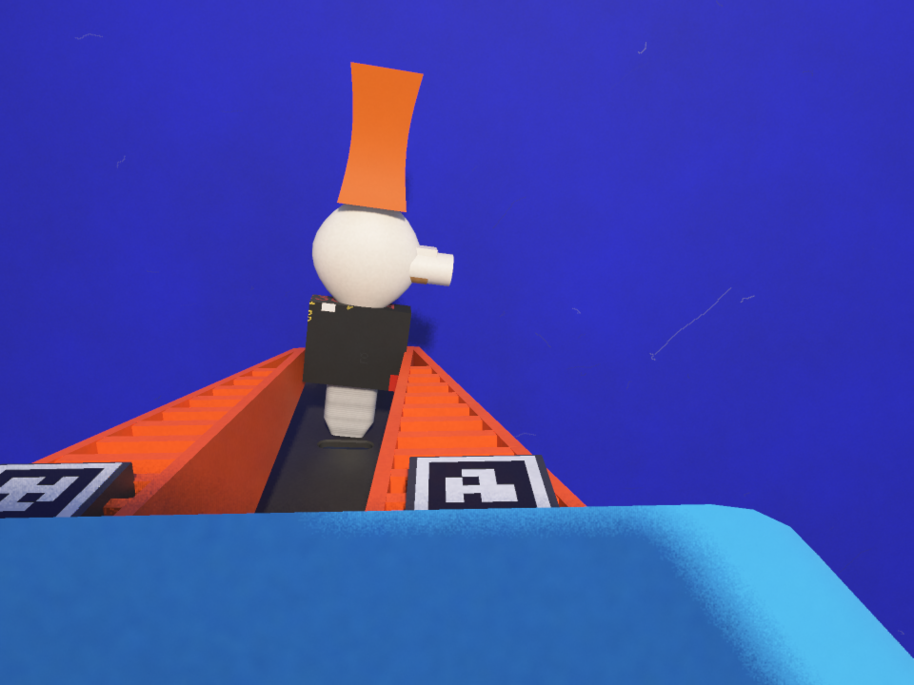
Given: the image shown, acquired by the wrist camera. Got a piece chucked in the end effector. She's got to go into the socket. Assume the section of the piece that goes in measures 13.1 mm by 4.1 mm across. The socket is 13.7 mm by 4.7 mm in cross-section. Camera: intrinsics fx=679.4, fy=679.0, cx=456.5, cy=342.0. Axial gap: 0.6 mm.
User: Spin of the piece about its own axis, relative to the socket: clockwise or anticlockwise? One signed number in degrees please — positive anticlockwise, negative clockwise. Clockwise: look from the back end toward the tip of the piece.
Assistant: 5

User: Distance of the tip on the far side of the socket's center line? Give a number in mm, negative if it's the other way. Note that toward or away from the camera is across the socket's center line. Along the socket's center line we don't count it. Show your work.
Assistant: Tip at (347, 434), socket at (345, 444)
Gap along the axis ≈ 0.6 mm
Pushed straight in, it lands at (347, 436)
Its miss has a component of 7.8 px further from the camera
Scale that way ≈ 1.61 px/mm
Offset = 7.8 / 1.61 = 4.8 mm
Final answer: 4.8

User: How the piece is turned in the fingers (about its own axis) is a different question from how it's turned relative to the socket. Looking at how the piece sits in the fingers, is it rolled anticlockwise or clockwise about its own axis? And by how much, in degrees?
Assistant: 4 degrees anticlockwise

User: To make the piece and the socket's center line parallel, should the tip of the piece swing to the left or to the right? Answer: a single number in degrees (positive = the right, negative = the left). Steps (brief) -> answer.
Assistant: Tip at (347, 434)
50 mm back along its center line: (367, 247)
If it were straight, that would be at (345, 245)
The difference has a component of 22.3 px to the right
At about 4.14 px/mm, that's 22.3 / 4.14 = 5.4 mm
Its back end leans asin(5.4 / 50) = 6° that way, so its tip points to the left
Final answer: 6

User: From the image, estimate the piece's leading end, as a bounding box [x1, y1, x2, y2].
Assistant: [330, 431, 363, 437]

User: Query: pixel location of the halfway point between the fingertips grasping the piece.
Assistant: (357, 360)

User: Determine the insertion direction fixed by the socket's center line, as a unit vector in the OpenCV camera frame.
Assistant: [-0.04, 0.96, 0.28]

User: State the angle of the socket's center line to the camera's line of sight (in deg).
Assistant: 65

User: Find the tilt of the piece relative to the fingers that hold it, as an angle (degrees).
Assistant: 90

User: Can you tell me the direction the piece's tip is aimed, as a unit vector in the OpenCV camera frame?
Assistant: [-0.14, 0.95, 0.27]

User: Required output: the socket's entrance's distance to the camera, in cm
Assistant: 17.9 cm
